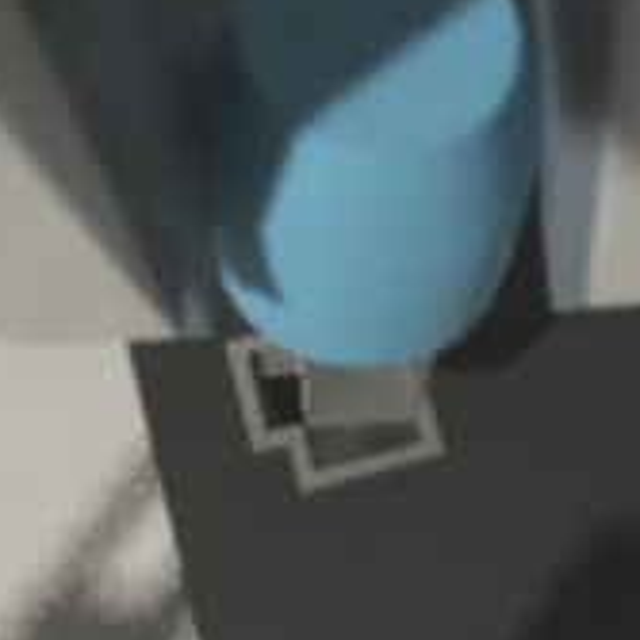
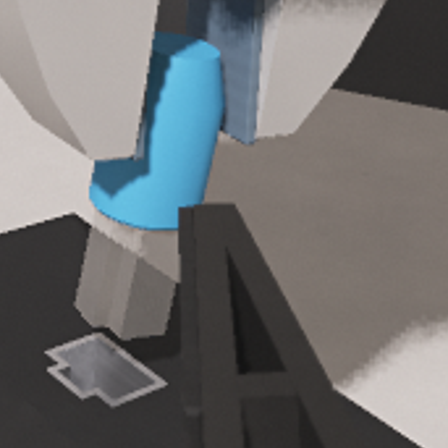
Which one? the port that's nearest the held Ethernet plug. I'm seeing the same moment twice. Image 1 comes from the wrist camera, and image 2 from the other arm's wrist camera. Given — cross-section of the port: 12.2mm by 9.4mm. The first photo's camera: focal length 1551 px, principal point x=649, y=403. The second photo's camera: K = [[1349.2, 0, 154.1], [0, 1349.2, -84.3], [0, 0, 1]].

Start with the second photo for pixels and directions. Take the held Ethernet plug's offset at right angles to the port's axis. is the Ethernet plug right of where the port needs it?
yes
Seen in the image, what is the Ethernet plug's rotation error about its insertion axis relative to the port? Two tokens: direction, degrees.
clockwise 11
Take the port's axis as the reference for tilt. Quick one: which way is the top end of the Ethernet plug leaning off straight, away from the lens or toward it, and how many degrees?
Away from the lens, 3°
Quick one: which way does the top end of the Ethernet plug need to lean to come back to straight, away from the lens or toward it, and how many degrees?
Toward the lens, 3°
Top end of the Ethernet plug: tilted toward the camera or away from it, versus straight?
Away
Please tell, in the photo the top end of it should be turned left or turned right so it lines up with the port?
left
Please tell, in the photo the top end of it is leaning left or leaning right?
right
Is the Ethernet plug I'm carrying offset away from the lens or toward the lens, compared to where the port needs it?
It's offset away from the lens.
